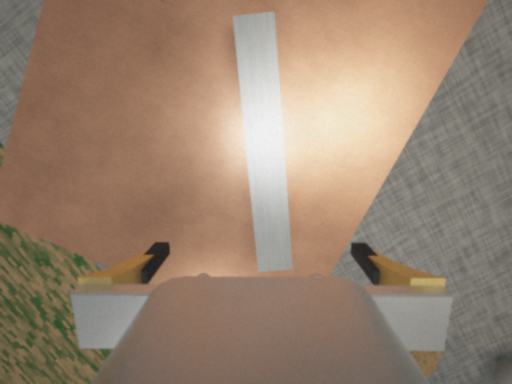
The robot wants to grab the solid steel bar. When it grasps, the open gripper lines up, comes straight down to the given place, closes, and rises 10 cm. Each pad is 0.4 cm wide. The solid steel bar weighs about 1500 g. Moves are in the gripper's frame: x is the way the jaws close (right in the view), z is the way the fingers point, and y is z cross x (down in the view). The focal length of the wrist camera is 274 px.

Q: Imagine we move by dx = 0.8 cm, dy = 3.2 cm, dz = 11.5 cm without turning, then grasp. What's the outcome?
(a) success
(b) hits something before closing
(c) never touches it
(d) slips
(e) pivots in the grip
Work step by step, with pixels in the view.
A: Open fingertips: (220, 228) and (317, 228)
Their height above the table: 1.4 cm
Way in: clear.
The fingers overlap it by 1.3 cm from their tips.
Width at the pads: 3.2 cm
Once gripped, the pads press on it about 5° from head-on.
Weight: about 1500 g
Center of mass: (265, 153), 7.0 cm horizontally from the middle of where it's gripped
That's more twist than the pads can resist.
Answer: e
